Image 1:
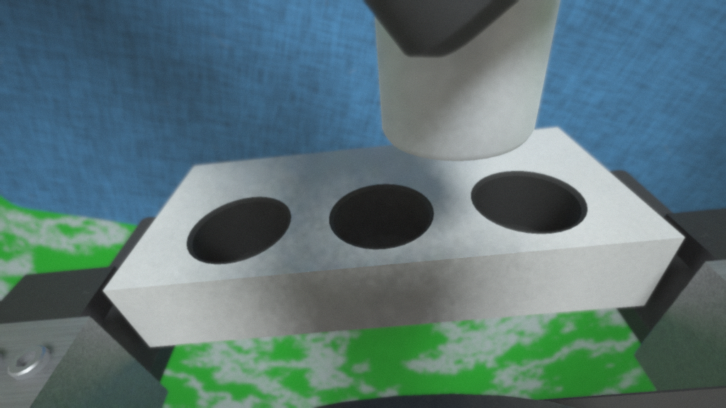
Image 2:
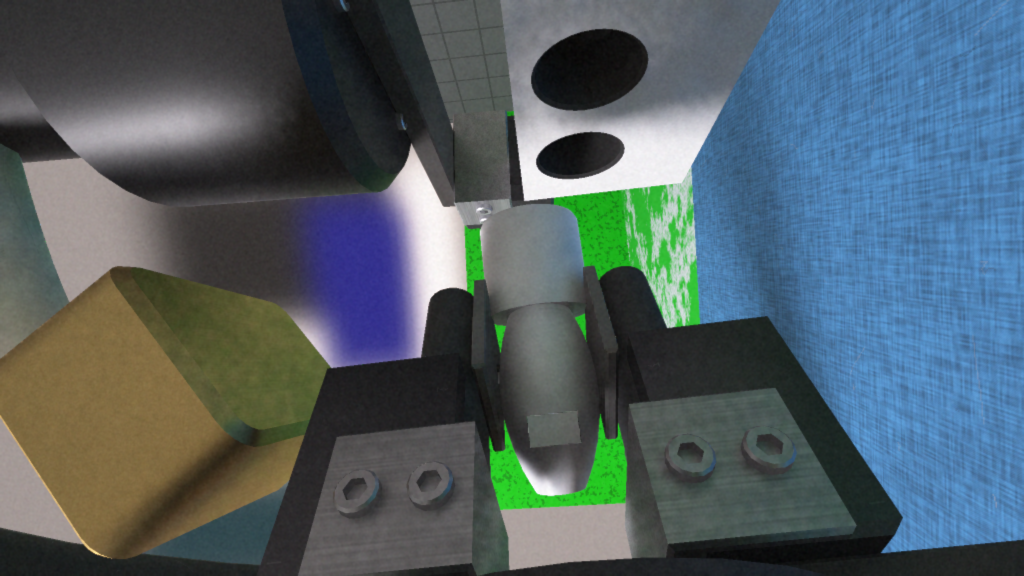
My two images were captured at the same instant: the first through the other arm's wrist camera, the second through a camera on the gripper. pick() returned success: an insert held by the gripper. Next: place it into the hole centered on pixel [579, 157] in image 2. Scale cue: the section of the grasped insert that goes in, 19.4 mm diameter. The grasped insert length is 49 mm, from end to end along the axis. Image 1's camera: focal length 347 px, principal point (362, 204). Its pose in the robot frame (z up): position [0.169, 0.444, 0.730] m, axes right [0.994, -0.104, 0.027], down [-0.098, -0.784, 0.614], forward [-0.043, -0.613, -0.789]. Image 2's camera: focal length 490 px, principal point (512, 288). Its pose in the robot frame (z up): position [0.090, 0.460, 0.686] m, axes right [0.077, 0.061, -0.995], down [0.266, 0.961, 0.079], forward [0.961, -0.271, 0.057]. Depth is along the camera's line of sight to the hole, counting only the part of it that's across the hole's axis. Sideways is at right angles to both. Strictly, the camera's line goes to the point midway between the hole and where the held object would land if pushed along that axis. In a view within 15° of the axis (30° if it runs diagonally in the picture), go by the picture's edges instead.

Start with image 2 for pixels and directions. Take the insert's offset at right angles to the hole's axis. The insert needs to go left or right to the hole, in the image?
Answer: Right
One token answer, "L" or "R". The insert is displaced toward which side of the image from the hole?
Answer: L
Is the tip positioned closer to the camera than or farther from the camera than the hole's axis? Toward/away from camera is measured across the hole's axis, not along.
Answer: closer
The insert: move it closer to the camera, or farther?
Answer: Farther
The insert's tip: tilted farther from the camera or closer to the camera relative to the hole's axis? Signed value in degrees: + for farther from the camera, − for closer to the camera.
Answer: -1
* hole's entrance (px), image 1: (526, 198)
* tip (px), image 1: (454, 127)
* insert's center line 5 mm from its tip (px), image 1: (456, 90)
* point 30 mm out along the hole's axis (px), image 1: (559, 43)
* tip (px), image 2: (528, 224)
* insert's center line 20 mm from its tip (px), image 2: (540, 322)
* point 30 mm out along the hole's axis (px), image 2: (596, 272)
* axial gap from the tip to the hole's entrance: 24 mm
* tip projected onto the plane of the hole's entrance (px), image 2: (516, 118)
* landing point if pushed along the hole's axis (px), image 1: (447, 257)
